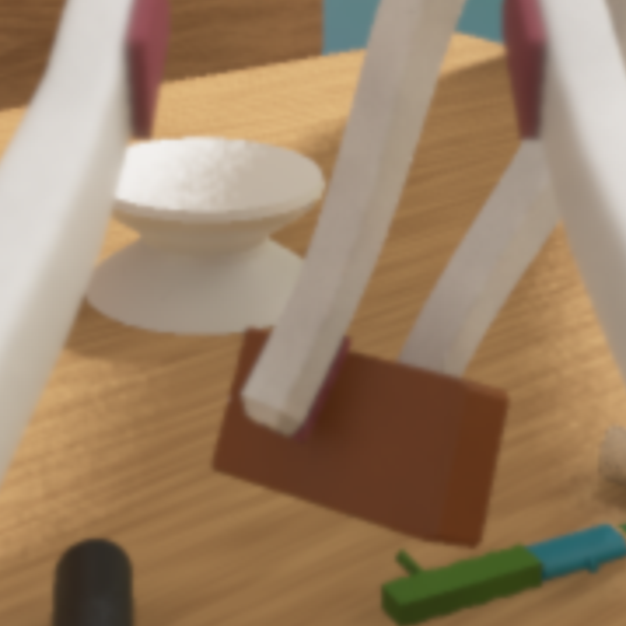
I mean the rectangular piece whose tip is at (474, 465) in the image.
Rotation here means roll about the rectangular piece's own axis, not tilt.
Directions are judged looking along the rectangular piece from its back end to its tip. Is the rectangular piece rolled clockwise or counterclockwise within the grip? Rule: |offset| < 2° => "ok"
Clockwise

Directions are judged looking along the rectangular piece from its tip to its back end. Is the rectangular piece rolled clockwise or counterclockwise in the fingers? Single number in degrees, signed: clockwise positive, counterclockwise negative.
-14

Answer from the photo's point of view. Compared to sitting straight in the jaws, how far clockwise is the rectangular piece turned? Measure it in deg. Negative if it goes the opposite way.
-14
